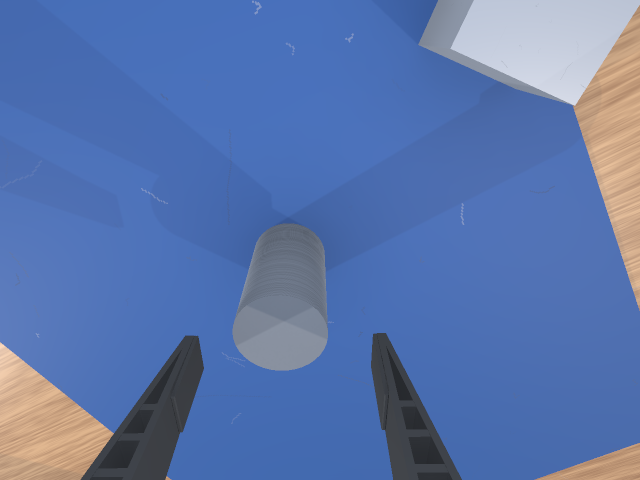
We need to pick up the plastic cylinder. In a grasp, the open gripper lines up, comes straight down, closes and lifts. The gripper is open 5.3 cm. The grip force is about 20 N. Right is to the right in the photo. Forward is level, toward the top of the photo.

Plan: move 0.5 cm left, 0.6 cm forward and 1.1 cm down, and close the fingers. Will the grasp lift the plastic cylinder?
Yes

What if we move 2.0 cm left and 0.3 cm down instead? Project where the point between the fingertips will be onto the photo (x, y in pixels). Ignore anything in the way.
[222, 345]

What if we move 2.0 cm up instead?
[282, 402]

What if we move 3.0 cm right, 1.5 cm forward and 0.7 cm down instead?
[382, 295]

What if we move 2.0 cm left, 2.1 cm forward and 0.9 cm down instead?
[220, 277]

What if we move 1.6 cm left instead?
[234, 351]
